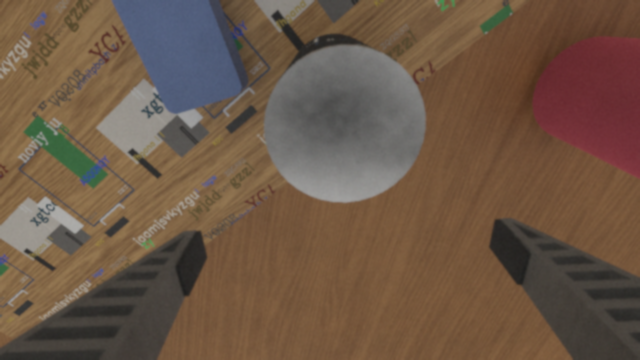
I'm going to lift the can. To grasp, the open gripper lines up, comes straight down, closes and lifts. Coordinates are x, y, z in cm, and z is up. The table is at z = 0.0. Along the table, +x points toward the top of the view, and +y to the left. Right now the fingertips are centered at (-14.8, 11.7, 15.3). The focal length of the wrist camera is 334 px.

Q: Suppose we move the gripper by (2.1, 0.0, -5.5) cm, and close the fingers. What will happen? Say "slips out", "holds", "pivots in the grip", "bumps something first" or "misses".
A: holds
